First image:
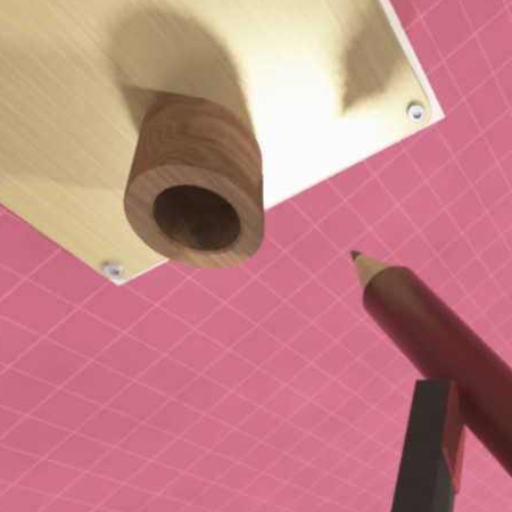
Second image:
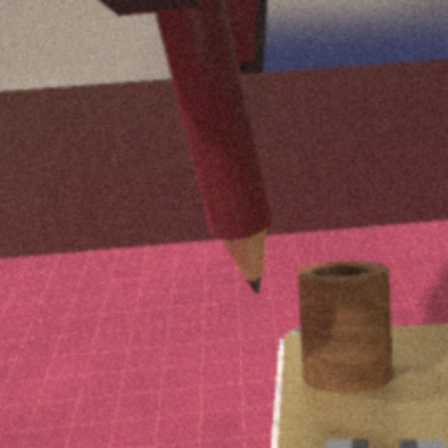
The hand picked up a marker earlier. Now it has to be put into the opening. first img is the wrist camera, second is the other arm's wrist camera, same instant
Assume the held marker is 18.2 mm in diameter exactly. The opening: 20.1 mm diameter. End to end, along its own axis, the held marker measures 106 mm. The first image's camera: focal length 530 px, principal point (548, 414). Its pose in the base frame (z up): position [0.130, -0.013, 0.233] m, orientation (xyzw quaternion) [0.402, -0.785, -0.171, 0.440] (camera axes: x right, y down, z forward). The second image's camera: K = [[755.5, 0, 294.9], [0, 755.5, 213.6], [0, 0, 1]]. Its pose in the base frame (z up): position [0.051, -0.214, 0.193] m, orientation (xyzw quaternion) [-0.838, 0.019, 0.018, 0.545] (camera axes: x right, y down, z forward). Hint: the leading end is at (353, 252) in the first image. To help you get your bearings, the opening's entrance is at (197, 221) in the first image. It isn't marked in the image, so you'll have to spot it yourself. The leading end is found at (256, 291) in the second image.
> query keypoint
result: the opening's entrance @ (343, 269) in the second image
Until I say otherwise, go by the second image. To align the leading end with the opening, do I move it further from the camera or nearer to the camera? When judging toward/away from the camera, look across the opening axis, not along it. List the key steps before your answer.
The second image: leading end at (256, 291), opening at (343, 269)
The first image: leading end at (353, 252), opening at (197, 221)
Let g be the gap along the axis, d the offset away from the second image's camera, and s the offset to the right in the second image
s ≈ -28.5 mm
In the second image it looks -5.7 mm out along the axis: 0.98 g + 0.21 d + 0.01 s = -5.7
In the first image it looks 40.1 mm across the axis (right is positive): -0.66 d - 0.75 s = 40.1
Solving: g = 0.6 mm, d = -28.4 mm
Final answer: further
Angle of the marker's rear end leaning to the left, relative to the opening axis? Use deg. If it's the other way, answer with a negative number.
7
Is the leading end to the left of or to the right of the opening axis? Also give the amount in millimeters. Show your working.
Leading end at (256, 291), opening at (343, 269)
Gap along the axis ≈ 0.5 mm
Pushed straight in, it lands at (256, 293)
Its miss has a component of 87.0 px to the left
Scale that way ≈ 3.06 px/mm
Offset = 87.0 / 3.06 = 28.4 mm
Final answer: left, 28.4 mm
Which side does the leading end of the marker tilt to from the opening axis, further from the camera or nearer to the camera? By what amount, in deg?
further, 20°
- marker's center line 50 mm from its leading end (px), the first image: (440, 345)
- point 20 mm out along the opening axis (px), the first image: (193, 266)
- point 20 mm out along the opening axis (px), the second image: (340, 212)
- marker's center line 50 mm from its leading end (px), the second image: (222, 143)
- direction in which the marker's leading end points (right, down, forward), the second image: [0.17, 0.87, 0.46]
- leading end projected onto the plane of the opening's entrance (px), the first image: (352, 251)
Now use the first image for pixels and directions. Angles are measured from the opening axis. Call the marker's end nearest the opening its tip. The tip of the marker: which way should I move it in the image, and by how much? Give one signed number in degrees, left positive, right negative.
-20°
